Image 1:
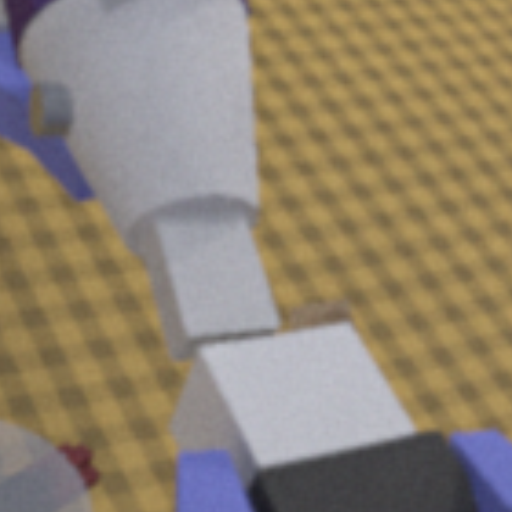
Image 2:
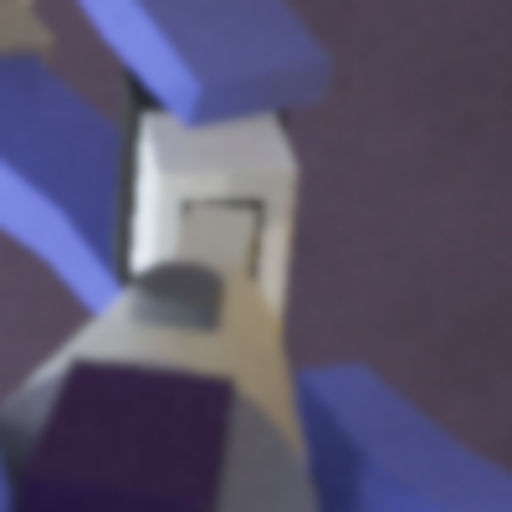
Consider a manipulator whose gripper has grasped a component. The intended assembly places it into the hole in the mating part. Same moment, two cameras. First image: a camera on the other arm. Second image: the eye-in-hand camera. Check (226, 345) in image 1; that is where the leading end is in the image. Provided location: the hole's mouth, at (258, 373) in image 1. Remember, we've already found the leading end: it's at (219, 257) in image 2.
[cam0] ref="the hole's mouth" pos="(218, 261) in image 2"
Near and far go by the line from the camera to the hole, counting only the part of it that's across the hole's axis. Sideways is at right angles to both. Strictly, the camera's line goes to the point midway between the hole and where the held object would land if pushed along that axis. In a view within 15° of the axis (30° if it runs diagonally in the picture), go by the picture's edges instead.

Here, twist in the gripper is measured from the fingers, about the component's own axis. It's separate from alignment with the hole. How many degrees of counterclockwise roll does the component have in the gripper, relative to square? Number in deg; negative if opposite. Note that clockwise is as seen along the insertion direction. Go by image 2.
1
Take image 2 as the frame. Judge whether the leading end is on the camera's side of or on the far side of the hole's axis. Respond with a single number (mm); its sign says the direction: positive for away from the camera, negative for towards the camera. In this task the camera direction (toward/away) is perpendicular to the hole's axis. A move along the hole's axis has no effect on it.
-2.3
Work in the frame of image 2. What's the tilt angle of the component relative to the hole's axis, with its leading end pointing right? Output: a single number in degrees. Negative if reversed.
13
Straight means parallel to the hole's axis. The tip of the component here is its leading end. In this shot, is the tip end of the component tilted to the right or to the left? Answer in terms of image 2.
It's tilted to the right.
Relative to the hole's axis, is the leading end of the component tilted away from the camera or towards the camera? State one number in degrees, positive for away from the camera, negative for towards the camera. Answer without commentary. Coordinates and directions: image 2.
-1
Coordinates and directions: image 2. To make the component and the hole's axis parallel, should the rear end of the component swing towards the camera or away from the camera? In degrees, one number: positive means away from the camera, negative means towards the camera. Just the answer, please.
-1
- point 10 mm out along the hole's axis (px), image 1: (223, 308)
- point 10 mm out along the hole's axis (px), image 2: (229, 305)
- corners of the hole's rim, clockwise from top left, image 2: (187, 203), (259, 203), (248, 317), (178, 316)
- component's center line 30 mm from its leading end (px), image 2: (167, 430)
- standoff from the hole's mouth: 4.2 mm
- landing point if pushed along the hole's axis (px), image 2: (215, 239)
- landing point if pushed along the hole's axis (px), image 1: (241, 373)
